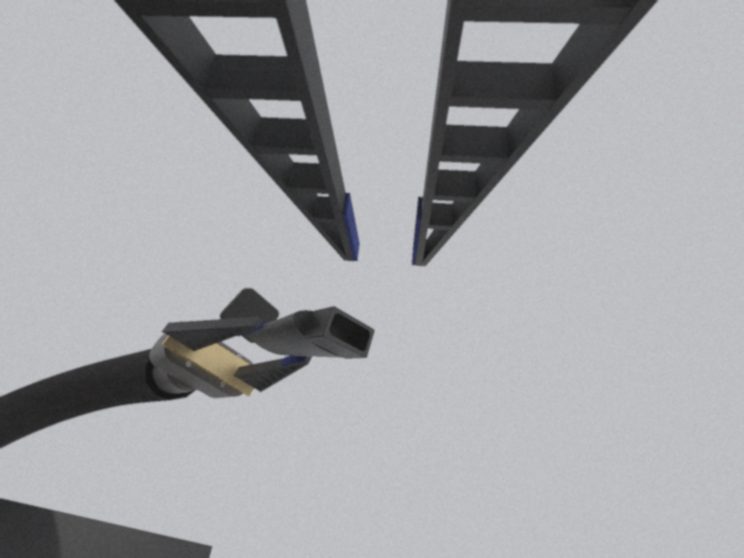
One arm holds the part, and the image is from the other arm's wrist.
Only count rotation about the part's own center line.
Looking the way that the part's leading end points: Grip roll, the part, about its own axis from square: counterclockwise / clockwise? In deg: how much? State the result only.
9° clockwise
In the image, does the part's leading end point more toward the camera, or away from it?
Toward
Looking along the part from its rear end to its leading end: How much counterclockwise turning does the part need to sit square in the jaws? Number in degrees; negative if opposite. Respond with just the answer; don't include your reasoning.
9
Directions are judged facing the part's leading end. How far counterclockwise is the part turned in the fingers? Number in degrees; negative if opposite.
9
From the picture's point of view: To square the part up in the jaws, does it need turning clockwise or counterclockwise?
Clockwise
